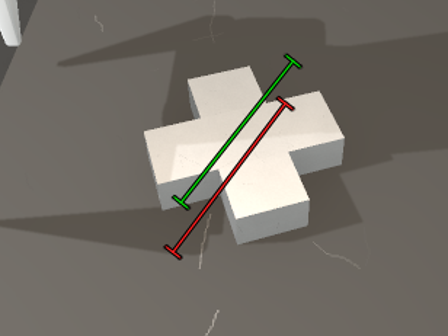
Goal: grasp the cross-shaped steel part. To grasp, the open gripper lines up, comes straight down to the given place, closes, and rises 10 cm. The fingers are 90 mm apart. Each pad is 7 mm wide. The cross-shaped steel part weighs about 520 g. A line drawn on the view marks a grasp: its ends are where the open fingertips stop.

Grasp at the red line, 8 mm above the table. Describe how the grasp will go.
It's held firmly, and lifts cleanly.
